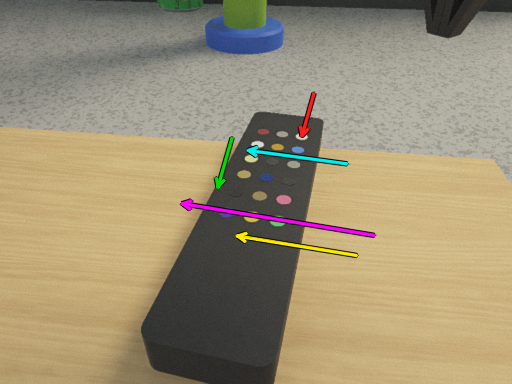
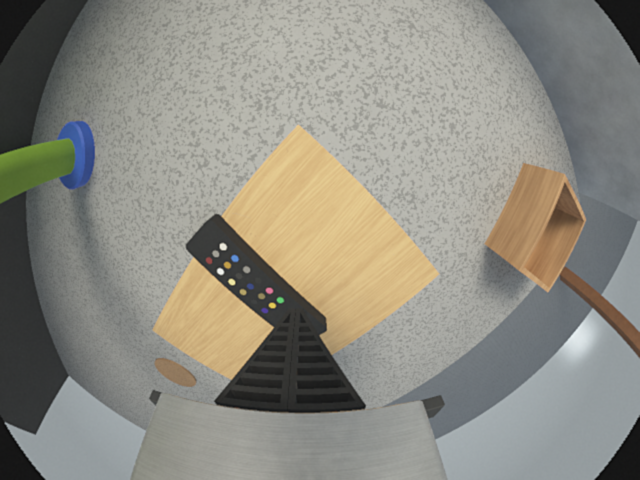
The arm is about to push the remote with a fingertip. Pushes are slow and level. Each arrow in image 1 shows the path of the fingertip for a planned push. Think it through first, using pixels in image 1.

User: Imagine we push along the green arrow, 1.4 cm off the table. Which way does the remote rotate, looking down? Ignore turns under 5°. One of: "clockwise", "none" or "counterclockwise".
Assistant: Center of mass: (260, 206)
Path: (231, 138) to (217, 186)
Looking along the push, its line passes 2.3 cm right of the center of mass.
The fingertip meets that side 82° from head-on, so it slides along it, and the force ends up near the center of mass.
Answer: none
